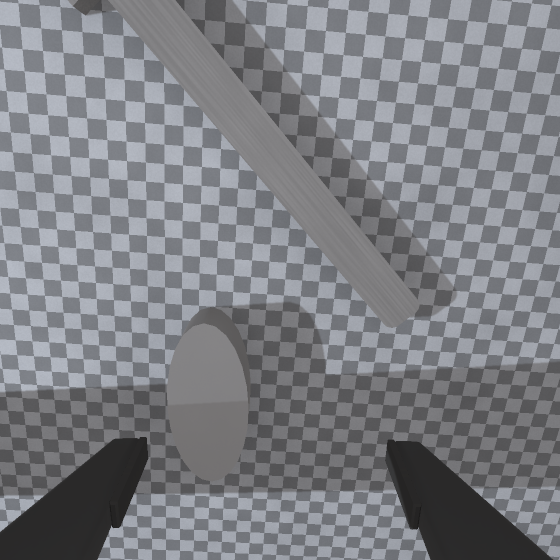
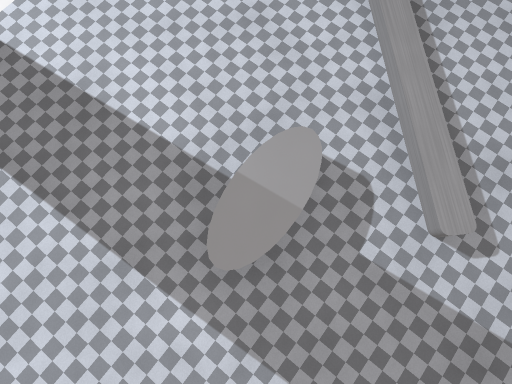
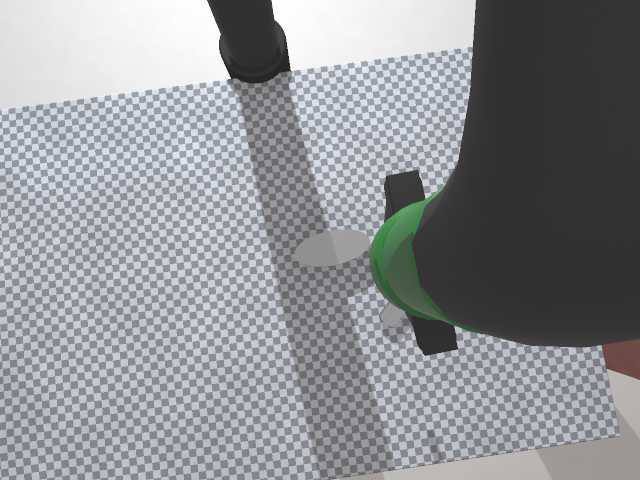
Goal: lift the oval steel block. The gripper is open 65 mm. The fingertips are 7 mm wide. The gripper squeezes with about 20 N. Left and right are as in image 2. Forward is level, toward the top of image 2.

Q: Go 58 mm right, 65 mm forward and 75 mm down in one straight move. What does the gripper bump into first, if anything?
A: Nothing
